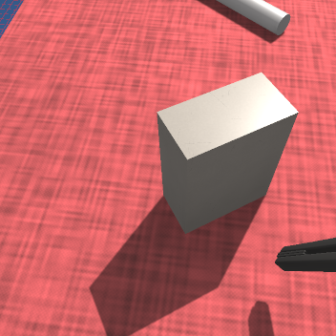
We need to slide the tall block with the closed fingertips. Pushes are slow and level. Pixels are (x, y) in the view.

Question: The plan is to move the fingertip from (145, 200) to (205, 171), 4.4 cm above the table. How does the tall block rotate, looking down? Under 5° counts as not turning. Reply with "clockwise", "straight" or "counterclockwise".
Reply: counterclockwise

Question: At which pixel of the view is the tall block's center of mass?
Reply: (220, 160)

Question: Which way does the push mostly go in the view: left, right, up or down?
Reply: right
